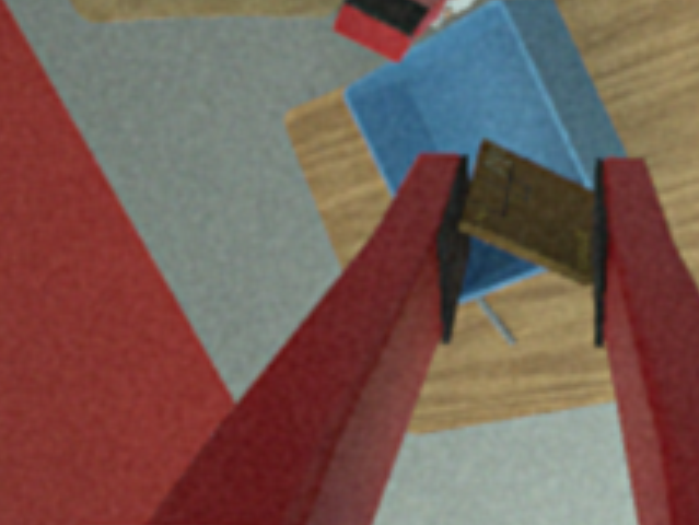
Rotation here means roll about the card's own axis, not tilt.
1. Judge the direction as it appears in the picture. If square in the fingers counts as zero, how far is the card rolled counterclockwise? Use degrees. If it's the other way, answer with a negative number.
-27
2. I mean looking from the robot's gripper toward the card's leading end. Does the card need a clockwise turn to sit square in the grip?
No
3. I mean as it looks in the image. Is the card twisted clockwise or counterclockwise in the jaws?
Clockwise
